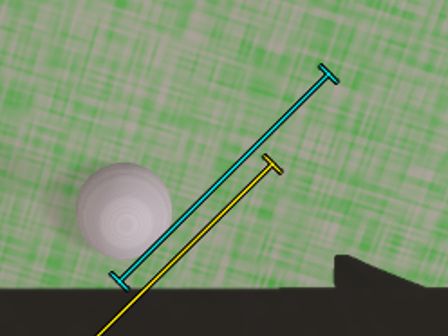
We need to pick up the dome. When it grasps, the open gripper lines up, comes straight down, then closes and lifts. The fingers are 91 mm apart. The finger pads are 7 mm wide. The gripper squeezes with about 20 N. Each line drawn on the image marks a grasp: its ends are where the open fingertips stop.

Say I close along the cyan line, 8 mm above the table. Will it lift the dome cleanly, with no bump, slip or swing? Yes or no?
No
